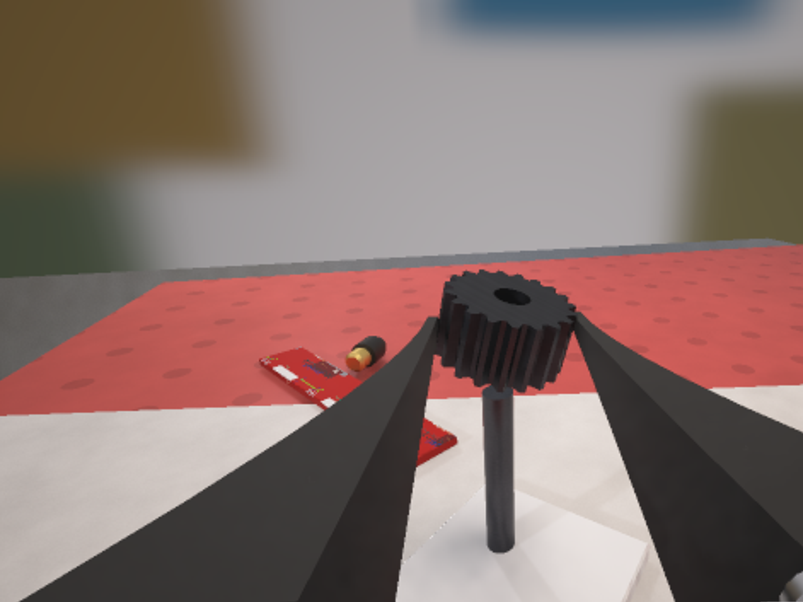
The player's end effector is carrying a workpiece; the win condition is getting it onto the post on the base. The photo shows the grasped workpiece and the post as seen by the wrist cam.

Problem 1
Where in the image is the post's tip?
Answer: [497, 391]
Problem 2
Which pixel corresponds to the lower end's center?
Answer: [498, 354]
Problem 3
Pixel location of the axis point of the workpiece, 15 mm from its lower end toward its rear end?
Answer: [508, 312]
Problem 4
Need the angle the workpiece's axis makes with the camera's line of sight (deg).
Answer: 60
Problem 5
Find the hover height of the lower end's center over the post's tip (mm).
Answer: 18
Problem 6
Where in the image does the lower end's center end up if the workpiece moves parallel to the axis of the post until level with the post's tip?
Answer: [499, 406]
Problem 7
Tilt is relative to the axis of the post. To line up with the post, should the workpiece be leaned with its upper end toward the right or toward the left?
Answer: Its upper end should be leaned toward the left.
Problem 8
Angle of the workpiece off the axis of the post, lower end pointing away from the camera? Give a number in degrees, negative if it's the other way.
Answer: 7
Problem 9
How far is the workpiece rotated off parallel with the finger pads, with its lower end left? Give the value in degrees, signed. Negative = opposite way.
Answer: 13
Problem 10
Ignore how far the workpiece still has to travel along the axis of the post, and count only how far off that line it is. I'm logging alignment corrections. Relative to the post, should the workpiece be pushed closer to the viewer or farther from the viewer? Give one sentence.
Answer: It should be pushed farther from the viewer.
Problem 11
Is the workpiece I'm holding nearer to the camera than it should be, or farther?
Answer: It's nearer than it should be.
